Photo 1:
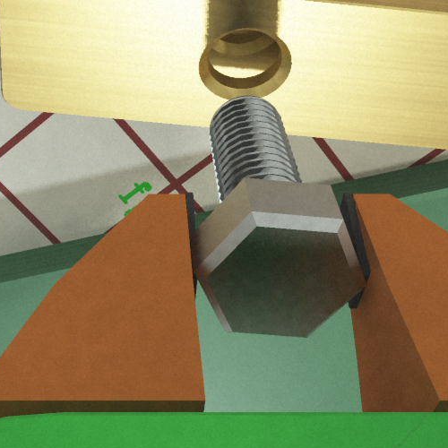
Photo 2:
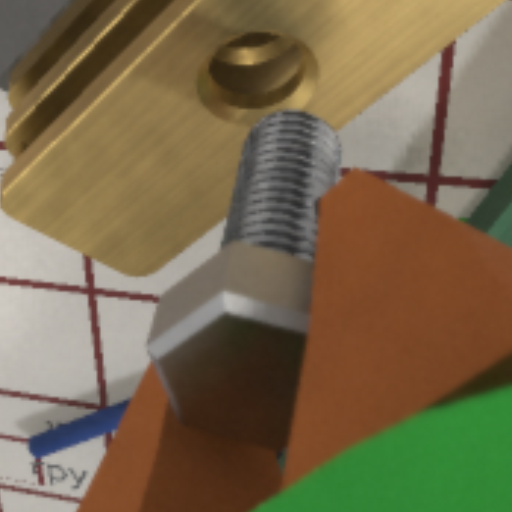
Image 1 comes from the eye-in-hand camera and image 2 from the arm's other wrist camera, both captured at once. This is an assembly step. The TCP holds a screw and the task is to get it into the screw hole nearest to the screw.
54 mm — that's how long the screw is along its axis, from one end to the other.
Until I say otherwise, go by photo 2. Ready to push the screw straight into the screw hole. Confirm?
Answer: No. Tilt the screw's tail end 9.9° right and 12.8° to the far side, pivoting on its tip. Shift the screw 4 mm left and 4 mm to the near side. Then push it straight in.
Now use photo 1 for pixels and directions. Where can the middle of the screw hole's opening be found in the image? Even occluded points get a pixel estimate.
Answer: (244, 66)
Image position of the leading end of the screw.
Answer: (244, 127)
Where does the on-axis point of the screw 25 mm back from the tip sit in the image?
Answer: (259, 188)
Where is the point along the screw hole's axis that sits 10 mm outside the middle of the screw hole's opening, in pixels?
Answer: (247, 96)
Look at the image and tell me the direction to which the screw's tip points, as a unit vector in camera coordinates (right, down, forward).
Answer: [0.00, -0.59, 0.81]
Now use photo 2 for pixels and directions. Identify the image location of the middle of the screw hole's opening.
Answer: (257, 80)
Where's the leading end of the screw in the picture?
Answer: (292, 148)
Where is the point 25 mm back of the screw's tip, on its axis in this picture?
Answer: (277, 243)
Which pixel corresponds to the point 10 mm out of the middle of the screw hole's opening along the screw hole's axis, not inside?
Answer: (262, 121)
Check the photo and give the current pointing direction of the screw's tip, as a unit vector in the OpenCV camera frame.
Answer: [0.22, -0.66, 0.72]
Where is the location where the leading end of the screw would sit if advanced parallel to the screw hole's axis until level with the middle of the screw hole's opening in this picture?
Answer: (284, 95)
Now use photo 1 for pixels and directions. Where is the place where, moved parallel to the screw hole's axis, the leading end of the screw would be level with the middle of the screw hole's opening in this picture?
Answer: (241, 87)
